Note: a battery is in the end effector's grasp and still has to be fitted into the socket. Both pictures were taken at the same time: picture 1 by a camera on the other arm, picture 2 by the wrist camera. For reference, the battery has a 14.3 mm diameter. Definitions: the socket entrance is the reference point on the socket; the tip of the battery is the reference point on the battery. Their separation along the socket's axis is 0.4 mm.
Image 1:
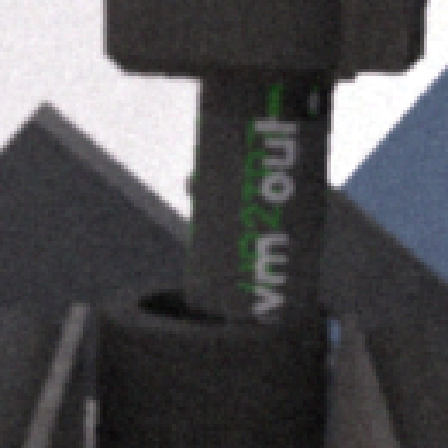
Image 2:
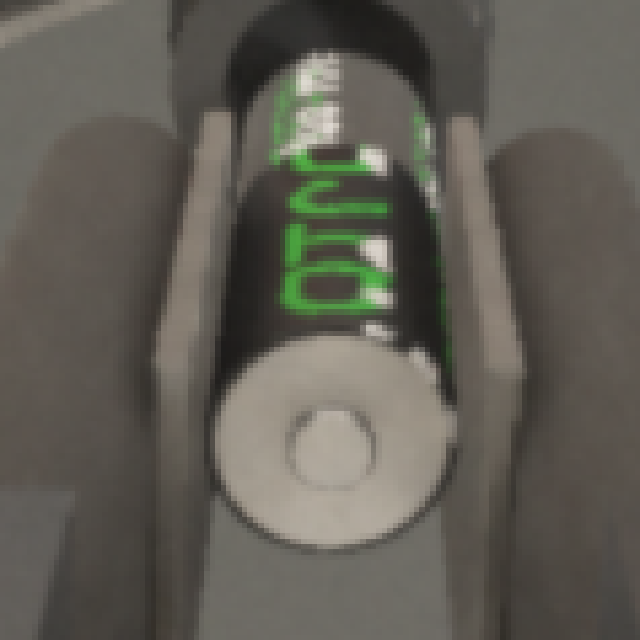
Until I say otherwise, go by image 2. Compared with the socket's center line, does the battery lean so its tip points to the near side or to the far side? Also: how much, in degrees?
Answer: Near side, 2°

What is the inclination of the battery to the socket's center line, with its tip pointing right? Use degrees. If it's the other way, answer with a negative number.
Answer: 0

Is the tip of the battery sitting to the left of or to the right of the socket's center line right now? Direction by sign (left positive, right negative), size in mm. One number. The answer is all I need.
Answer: -0.6

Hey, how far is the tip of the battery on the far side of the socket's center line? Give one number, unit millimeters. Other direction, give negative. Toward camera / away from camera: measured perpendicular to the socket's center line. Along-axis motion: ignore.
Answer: 3.9

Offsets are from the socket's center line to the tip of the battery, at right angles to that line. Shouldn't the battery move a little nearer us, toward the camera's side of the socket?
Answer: Yes
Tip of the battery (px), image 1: (251, 305)
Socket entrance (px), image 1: (215, 305)
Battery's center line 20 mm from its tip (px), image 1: (265, 116)
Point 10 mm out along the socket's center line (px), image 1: (219, 212)
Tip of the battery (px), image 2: (337, 139)
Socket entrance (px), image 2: (330, 90)
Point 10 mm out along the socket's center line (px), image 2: (329, 129)
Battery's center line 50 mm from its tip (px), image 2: (332, 442)
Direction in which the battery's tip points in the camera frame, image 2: [-0.08, -0.23, 0.97]
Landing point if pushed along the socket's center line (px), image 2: (337, 138)
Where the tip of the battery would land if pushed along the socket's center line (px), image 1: (251, 308)

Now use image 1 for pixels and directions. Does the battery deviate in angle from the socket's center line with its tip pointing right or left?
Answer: Left
